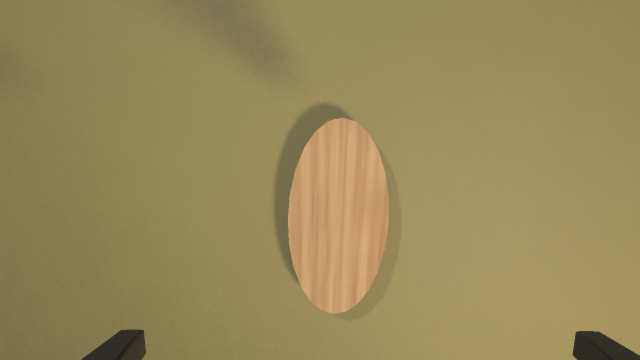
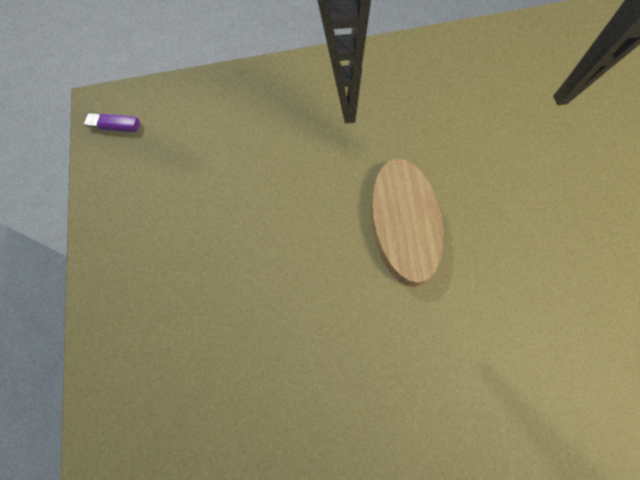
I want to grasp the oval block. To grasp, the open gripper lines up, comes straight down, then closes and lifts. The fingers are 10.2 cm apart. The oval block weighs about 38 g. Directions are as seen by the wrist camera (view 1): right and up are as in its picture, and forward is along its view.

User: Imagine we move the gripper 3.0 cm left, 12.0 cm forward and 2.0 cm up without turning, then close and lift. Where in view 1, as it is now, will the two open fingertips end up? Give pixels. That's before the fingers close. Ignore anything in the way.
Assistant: [190, 213] and [375, 213]

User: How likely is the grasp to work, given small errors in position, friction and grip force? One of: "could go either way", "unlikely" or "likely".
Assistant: unlikely

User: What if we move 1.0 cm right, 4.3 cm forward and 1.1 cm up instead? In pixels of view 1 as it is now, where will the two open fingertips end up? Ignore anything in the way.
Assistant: [228, 257] and [520, 258]

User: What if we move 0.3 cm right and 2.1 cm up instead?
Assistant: [157, 254] and [585, 254]
